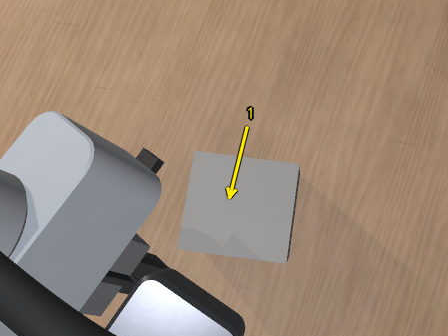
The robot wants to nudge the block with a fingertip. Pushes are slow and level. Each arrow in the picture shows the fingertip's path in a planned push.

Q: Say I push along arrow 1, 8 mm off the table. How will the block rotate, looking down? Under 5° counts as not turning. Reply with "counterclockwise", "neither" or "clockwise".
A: counterclockwise
